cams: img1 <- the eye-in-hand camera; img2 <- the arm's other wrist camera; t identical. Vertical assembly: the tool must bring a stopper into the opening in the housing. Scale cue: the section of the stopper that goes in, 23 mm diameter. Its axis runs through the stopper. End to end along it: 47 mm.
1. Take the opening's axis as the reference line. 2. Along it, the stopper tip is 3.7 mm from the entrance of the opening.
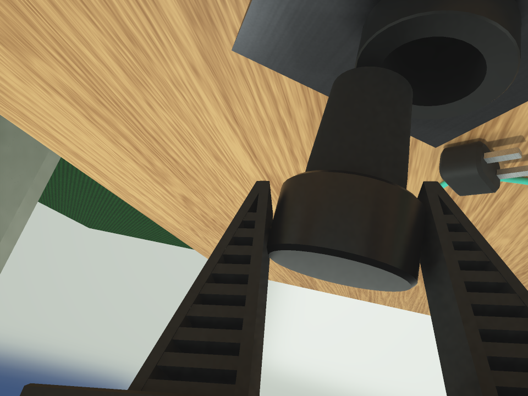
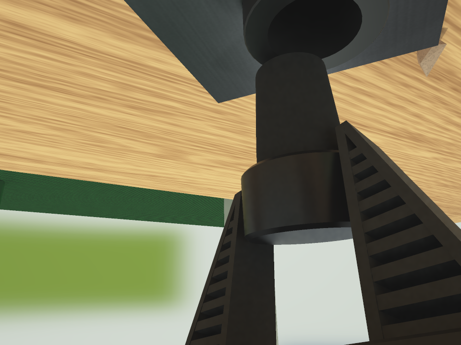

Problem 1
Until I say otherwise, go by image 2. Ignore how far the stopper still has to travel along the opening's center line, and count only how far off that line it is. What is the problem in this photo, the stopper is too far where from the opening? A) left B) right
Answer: A
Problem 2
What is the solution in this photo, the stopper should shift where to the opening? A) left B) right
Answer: B
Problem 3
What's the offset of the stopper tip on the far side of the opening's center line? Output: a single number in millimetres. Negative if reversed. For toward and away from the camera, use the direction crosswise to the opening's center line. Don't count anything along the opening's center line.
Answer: 11
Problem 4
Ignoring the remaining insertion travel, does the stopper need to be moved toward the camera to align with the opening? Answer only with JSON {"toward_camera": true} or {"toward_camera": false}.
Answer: {"toward_camera": true}
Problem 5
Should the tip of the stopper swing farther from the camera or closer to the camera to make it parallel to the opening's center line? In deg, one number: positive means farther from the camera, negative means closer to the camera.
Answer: 2
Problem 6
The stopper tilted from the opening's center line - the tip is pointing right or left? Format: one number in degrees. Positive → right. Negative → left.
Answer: -1
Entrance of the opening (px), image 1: (430, 75)
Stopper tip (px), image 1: (370, 93)
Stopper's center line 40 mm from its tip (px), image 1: (342, 242)
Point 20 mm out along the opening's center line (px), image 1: (421, 146)
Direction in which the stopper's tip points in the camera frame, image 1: [0.25, -0.91, 0.32]
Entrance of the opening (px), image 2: (313, 31)
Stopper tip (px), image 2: (289, 75)
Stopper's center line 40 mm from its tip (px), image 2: (307, 210)
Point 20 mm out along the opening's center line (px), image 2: (322, 98)
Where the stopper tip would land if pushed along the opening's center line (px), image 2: (288, 64)
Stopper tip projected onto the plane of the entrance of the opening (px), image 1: (373, 82)
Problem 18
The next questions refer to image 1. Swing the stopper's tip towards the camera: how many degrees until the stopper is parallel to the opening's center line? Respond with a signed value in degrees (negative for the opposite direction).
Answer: -2
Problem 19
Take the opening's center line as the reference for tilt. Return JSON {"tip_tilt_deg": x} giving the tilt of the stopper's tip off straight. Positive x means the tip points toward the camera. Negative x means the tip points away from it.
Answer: {"tip_tilt_deg": 2}
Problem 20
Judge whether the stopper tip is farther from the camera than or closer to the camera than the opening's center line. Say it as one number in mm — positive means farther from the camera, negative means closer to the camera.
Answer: 4
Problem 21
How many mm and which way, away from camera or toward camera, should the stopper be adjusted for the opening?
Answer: 4 mm toward the camera.
